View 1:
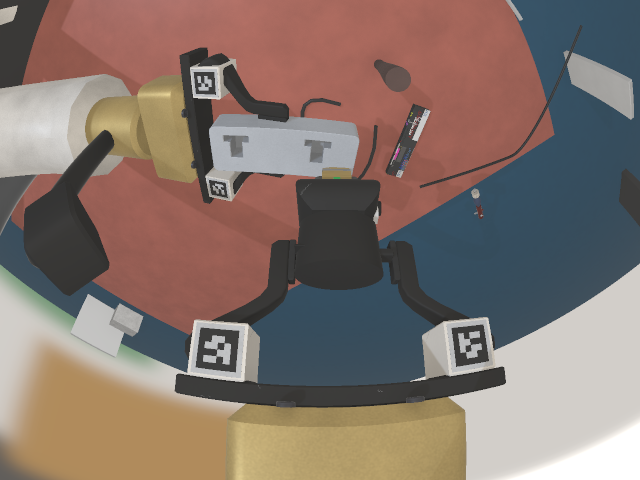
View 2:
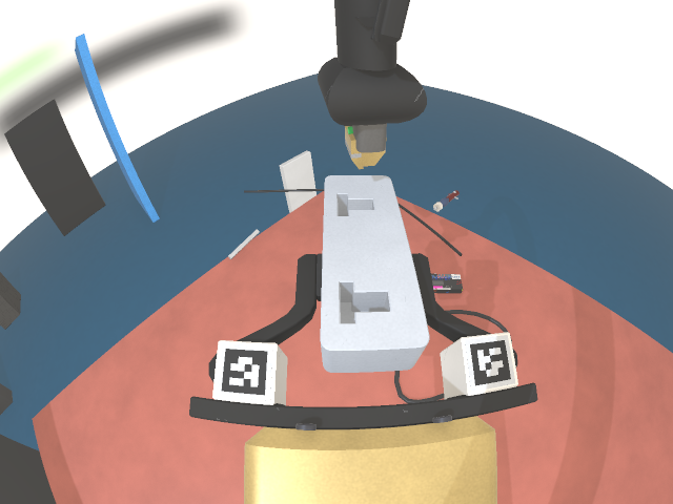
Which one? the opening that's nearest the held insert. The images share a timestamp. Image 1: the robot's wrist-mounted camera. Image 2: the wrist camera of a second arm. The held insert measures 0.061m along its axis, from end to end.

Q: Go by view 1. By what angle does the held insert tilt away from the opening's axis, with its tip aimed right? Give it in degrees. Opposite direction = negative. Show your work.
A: Tip at (335, 172)
50 mm back along its center line: (338, 251)
If it were straight, that would be at (340, 255)
The difference has a component of 1.8 px left
At about 2.85 px/mm, that's 1.8 / 2.85 = 0.6 mm
Its back end leans asin(0.6 / 50) = 1° that way, so its tip points right
So: 1

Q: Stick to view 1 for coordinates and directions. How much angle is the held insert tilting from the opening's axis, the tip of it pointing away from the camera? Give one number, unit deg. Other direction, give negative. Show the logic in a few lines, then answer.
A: Tip at (335, 172)
50 mm back along its center line: (338, 251)
If it were straight, that would be at (340, 255)
The difference has a component of 3.9 px towards the camera
At about 1.78 px/mm, that's 3.9 / 1.78 = 2.2 mm
Its back end leans asin(2.2 / 50) = 3° that way, so its tip points away from the camera
So: 3

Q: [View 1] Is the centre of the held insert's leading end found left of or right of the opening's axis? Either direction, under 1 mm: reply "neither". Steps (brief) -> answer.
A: Tip at (335, 172), opening at (317, 152)
Gap along the axis ≈ 11.0 mm
Pushed straight in, it lands at (335, 160)
Its miss has a component of 17.7 px right
Scale that way ≈ 1.98 px/mm
Offset = 17.7 / 1.98 = 8.9 mm
So: right

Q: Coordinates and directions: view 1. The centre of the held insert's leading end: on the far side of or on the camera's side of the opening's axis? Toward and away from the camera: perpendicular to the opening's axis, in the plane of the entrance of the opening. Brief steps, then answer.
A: View 1: tip at (335, 172), opening at (317, 152)
View 2: tip at (365, 164), opening at (355, 204)
Let g be the gap along the axis, d the offset away from view 1's camera, and s the offset to the right in view 1
s ≈ 9.0 mm
In view 1 it looks 9.5 mm out along the axis: 0.51 g + 0.86 d - 0.05 s = 9.5
In view 2 it looks 14.7 mm out along the axis: 0.8 g + 0.14 d + 0.59 s = 14.7
Solving: g = 10.8 mm, d = 5.1 mm
So: far side
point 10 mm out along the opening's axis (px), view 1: (316, 163)
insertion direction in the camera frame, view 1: [0.03, -0.75, 0.66]
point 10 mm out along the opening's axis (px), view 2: (357, 180)
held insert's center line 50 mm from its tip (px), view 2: (365, 23)
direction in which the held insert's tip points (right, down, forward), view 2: [0.06, 0.67, 0.74]
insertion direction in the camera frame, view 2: [0.02, 0.69, 0.73]
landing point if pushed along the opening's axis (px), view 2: (364, 189)

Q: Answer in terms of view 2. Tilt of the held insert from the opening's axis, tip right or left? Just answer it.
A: right

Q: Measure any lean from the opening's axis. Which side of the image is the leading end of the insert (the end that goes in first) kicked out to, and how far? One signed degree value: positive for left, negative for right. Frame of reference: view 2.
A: -2°
